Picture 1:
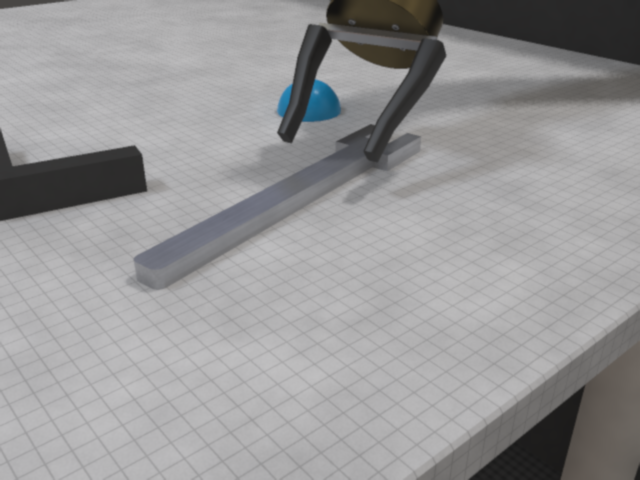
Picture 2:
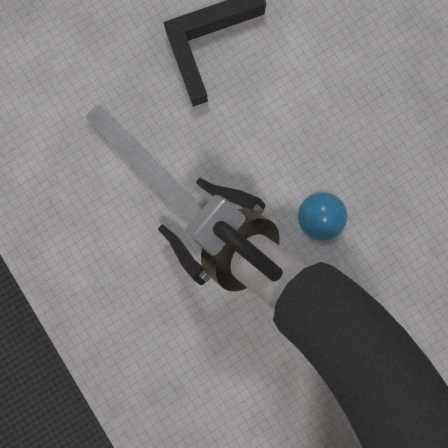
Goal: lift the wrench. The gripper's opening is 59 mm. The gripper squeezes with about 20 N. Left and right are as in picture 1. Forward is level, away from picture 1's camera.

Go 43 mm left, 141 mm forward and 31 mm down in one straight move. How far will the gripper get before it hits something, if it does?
About 61 mm
